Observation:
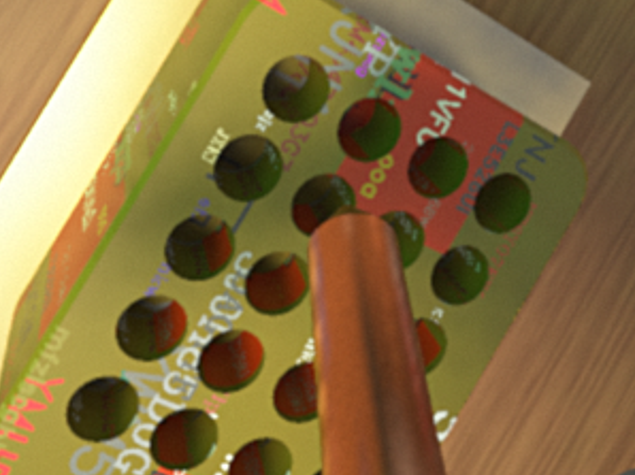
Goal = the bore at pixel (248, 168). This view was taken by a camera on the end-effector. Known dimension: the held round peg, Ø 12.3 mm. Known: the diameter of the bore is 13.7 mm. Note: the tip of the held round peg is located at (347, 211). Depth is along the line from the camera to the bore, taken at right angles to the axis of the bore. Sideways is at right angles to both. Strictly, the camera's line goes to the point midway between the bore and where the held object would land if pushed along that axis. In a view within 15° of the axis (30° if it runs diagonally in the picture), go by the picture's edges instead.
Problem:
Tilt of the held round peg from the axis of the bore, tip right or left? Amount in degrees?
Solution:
right, 17°
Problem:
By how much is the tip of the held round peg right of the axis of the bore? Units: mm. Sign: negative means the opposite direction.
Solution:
+10.4
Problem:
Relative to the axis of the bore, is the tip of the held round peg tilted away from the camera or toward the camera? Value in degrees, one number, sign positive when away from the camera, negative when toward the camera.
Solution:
-12
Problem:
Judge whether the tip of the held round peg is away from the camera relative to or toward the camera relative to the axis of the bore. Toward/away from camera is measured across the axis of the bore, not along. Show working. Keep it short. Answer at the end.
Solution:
Tip at (347, 211), bore at (248, 168)
Gap along the axis ≈ 44.6 mm
Pushed straight in, it lands at (283, 118)
Its miss has a component of 25.1 px toward the camera
Scale that way ≈ 4.85 px/mm
Offset = 25.1 / 4.85 = 5.2 mm
So: toward
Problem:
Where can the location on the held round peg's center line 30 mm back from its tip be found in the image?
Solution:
(373, 401)
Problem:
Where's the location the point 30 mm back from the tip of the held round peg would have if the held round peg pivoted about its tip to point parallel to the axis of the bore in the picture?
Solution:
(426, 324)
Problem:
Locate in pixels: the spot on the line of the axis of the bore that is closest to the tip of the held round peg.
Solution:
(300, 280)
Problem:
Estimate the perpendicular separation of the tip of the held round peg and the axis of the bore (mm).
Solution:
11.6 mm
